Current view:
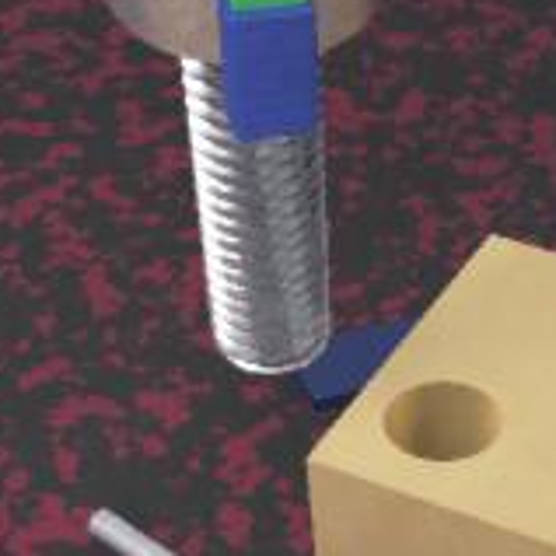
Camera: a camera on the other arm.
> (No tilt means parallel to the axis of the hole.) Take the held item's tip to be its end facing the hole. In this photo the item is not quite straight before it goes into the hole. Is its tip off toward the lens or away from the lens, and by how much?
Away from the lens, 8°
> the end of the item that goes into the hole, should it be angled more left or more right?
right
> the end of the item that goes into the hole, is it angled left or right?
left
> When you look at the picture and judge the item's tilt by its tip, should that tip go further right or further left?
The tip should go further right.
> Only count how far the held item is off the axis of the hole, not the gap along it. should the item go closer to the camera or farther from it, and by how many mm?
closer to the camera, 2.3 mm
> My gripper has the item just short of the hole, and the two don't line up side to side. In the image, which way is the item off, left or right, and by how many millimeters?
Left, 28.7 mm
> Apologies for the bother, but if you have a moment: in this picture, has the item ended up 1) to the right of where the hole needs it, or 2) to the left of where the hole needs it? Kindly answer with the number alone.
2
